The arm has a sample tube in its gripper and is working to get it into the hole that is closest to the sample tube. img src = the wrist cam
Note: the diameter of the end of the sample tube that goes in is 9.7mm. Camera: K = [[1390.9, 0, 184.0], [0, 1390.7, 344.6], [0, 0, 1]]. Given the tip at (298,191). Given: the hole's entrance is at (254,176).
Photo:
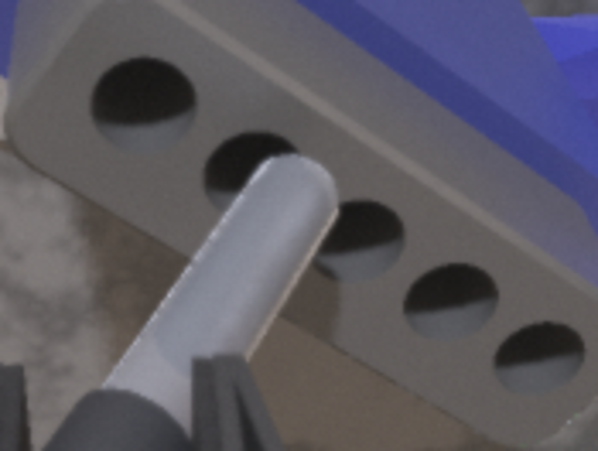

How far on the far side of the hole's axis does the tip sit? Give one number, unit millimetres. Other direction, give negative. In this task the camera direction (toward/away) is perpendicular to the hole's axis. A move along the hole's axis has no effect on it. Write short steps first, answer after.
Tip at (298,191), hole at (254,176)
Gap along the axis ≈ 7.2 mm
Pushed straight in, it lands at (290,158)
Its miss has a component of 10.8 px to the near side
Scale that way ≈ 7.8 px/mm
Offset = 10.8 / 7.8 = 1.4 mm
So: -1.4
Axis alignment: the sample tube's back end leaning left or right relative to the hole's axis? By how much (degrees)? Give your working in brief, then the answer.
Tip at (298,191)
30 mm back along its center line: (186,360)
If it were straight, that would be at (337,364)
The difference has a component of 148.1 px left
At about 11.08 px/mm, that's 148.1 / 11.08 = 13.4 mm
Its back end leans asin(13.4 / 30) = 27° that way, so its tip points right
So: 27° left
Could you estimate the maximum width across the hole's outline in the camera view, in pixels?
103
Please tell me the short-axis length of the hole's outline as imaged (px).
88
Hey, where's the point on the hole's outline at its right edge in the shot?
(304,166)
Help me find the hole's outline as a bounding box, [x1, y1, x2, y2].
[202, 131, 305, 220]
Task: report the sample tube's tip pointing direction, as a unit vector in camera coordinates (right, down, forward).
[0.40, -0.59, 0.70]
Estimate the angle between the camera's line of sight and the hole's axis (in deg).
31
